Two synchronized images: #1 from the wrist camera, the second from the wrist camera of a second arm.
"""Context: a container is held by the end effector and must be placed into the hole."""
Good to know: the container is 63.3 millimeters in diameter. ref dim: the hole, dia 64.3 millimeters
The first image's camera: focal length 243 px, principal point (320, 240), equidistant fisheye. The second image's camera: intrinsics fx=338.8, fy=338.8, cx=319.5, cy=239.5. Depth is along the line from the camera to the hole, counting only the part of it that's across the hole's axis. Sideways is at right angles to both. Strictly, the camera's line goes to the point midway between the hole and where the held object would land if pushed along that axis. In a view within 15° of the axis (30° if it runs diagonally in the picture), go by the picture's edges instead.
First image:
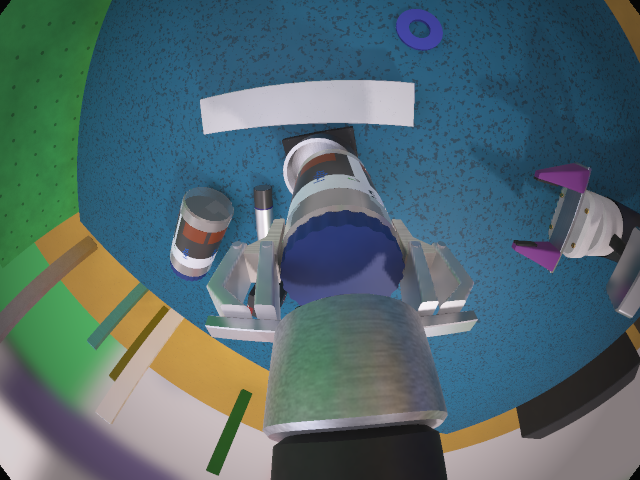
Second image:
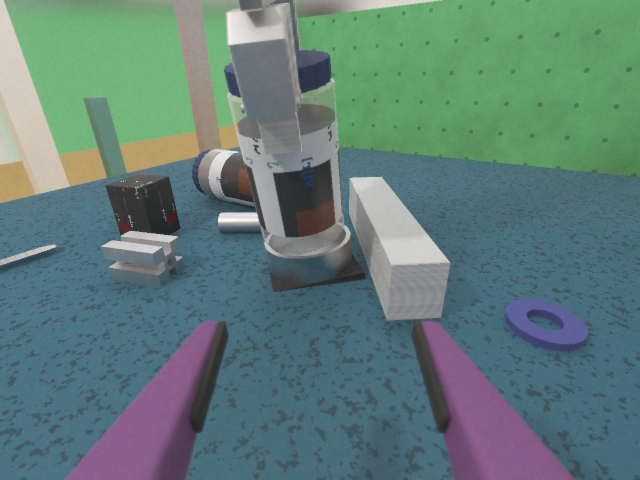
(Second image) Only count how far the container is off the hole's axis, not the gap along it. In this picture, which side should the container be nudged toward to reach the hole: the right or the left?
It should be nudged toward the right.
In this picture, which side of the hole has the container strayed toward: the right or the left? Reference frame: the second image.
It has strayed toward the left.
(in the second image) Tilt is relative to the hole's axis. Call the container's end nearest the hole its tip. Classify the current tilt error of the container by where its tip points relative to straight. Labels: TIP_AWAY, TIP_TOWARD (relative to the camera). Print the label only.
TIP_AWAY
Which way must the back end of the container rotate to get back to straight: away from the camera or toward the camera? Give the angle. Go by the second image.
Away from the camera, 11°
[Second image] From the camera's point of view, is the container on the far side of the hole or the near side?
The near side
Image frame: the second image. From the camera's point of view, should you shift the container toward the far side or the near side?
The far side
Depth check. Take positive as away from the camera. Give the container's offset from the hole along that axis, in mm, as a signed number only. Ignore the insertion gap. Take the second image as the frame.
-14.1
